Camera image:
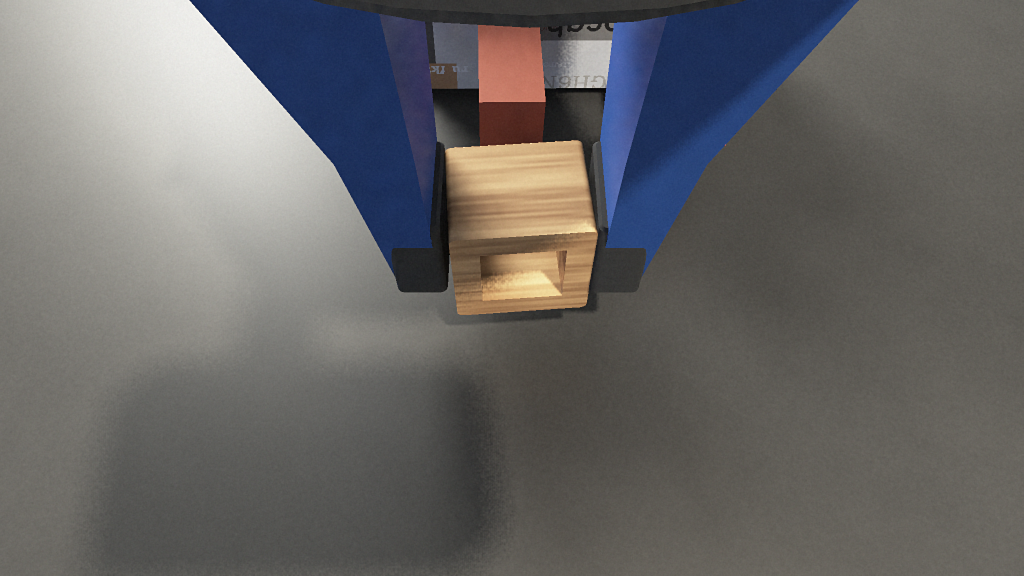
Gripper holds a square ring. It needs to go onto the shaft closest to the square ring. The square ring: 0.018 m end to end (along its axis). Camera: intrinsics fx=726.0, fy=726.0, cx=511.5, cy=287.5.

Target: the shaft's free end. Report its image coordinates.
(511, 125)
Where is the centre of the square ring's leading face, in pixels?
(513, 187)
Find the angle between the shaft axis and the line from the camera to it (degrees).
46 degrees
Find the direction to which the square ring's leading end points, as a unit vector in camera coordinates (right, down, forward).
[-0.08, -0.85, 0.52]
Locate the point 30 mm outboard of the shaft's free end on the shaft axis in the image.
(517, 264)
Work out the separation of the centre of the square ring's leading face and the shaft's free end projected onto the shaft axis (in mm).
12.6 mm
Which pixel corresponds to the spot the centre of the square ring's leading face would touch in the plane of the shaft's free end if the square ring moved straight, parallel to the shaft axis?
(511, 133)
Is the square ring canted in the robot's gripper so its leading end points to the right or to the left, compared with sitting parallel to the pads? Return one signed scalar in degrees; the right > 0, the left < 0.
-5
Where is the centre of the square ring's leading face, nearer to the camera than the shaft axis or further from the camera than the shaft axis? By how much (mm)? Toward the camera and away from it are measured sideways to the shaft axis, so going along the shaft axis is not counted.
further, 2.0 mm
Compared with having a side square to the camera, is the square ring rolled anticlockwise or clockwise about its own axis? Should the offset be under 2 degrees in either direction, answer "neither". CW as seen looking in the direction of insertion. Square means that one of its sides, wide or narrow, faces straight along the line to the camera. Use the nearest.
clockwise
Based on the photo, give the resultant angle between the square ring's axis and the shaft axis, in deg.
3 degrees
